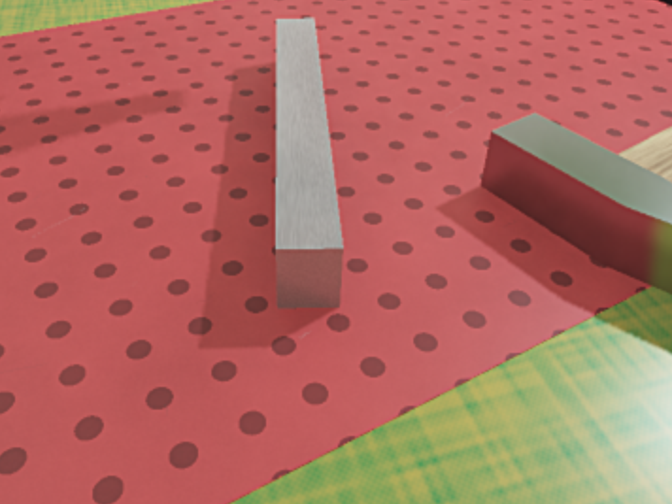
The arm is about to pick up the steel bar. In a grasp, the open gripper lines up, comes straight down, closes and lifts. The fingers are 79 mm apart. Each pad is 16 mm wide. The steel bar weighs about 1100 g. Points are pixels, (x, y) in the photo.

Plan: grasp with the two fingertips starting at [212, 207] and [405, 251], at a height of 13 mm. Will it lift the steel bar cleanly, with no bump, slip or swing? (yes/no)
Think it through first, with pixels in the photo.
Way in: clear.
The fingers overlap it by 15 mm from their tips.
Width at the pads: 30 mm
Once gripped, the pads press on it about 20° from head-on.
Weight: about 1100 g
Center of mass: [300, 126], 76 mm horizontally from the middle of where it's gripped
That's more twist than the pads can resist.
Answer: no
